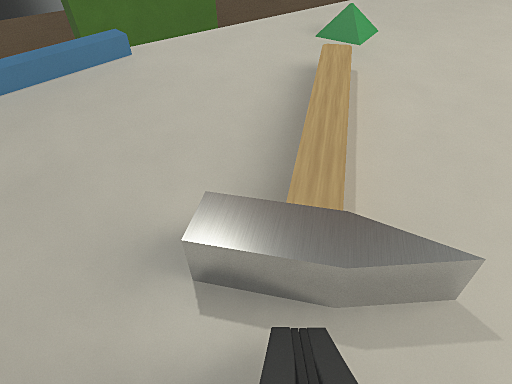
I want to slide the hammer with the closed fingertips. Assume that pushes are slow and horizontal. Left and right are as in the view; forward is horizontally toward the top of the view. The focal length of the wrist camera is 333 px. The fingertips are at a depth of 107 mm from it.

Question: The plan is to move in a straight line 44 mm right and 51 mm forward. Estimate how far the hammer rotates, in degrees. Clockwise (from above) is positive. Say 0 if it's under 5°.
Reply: -34

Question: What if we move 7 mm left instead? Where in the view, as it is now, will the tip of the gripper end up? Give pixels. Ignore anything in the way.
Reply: (277, 342)

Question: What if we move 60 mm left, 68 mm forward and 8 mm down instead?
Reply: (161, 210)

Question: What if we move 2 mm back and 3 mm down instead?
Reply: (298, 353)

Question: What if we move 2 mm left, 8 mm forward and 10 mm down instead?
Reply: (288, 331)

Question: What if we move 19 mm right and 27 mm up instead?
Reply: (376, 299)

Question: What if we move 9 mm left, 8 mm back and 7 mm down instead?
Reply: (272, 378)
